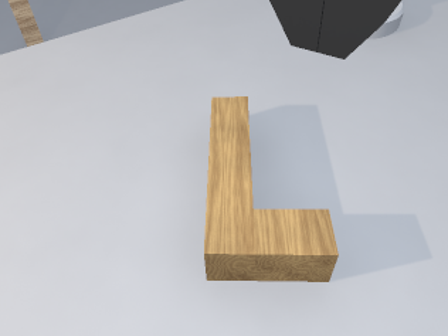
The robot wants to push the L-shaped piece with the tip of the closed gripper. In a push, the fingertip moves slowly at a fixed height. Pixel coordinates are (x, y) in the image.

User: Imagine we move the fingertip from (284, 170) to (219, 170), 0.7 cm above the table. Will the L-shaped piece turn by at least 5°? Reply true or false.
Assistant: true
